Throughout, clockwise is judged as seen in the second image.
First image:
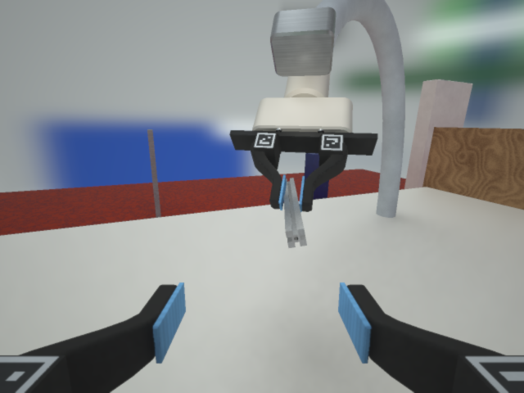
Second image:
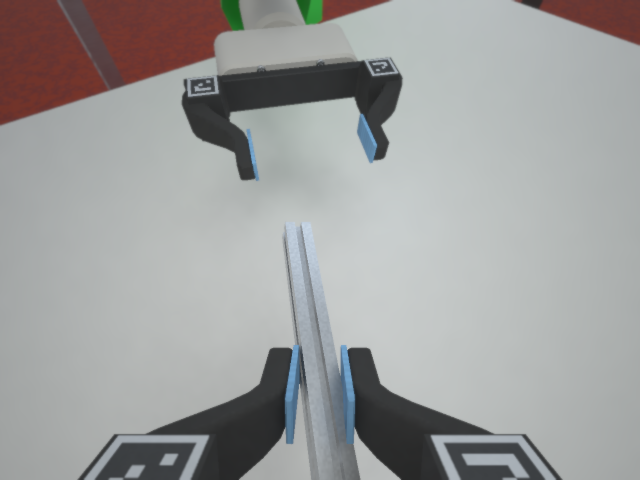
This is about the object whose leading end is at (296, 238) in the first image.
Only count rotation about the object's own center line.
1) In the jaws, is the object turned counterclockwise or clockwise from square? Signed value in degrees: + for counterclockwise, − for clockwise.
-13
